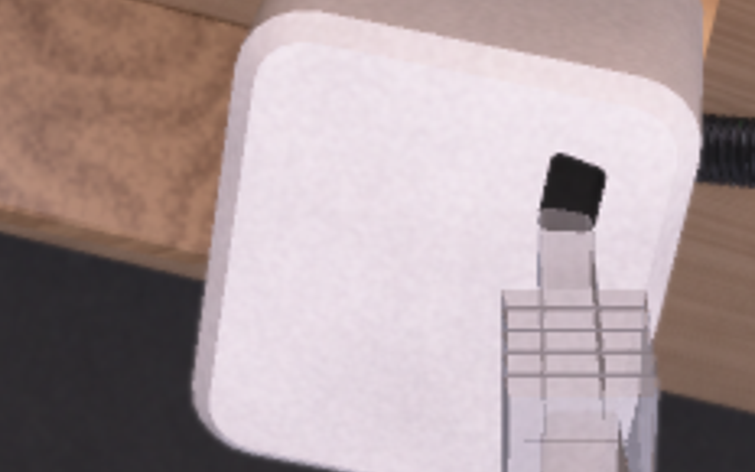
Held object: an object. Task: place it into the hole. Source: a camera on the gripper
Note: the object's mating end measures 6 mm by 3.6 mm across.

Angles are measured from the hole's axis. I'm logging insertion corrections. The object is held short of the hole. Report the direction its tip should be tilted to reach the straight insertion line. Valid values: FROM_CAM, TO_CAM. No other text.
TO_CAM

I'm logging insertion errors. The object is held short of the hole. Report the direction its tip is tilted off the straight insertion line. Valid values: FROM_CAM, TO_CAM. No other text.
FROM_CAM

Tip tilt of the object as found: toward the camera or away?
As found, the tip is tilted 2° away from the camera.

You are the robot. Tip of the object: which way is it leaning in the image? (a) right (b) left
b

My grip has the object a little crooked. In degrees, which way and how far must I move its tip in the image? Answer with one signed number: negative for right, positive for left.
-5°

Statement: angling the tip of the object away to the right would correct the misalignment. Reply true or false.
true

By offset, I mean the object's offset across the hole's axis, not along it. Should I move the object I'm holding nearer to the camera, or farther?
I should move it farther.

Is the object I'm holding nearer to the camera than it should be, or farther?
It's nearer than it should be.

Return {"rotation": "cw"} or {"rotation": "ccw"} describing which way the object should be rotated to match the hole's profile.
{"rotation": "cw"}

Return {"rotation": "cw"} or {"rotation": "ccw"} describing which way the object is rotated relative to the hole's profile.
{"rotation": "ccw"}

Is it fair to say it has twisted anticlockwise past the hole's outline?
Yes
